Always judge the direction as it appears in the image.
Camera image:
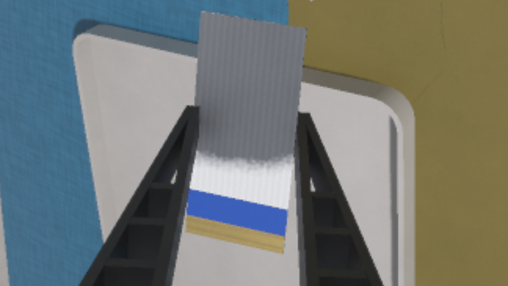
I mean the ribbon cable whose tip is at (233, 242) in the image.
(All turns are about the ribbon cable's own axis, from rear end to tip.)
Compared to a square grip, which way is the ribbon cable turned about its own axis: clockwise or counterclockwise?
Clockwise

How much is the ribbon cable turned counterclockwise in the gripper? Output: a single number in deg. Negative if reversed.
-15
